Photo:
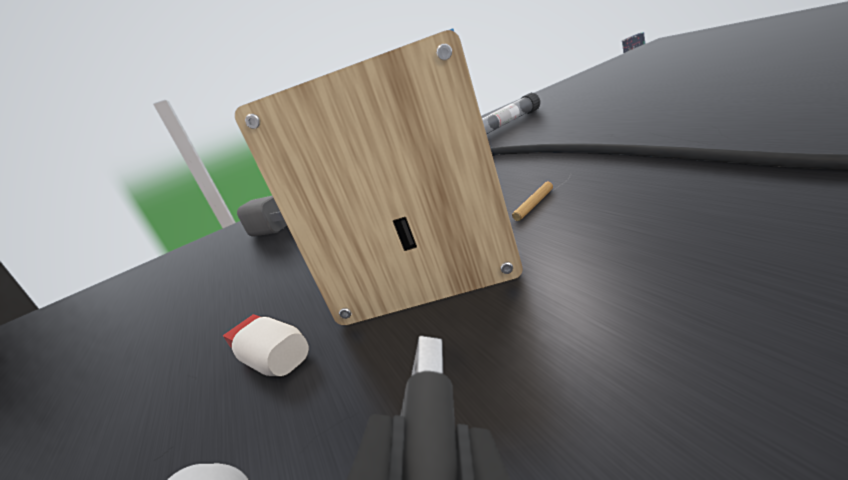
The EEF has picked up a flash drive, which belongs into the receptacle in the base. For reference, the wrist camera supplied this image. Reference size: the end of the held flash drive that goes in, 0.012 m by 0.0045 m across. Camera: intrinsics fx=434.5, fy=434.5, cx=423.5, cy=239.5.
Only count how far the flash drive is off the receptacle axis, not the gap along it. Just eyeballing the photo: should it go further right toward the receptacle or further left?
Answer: It should go further left.
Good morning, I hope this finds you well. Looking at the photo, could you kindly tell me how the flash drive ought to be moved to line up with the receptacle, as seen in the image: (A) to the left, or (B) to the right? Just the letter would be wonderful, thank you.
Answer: A
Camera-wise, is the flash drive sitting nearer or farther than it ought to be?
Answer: nearer
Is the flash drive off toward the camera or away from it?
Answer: toward
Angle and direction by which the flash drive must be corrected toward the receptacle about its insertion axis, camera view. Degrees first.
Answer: 27.8° counterclockwise
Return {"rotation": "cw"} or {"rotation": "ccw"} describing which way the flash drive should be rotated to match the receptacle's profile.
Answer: {"rotation": "ccw"}
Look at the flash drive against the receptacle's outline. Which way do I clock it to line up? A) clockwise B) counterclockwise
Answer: B
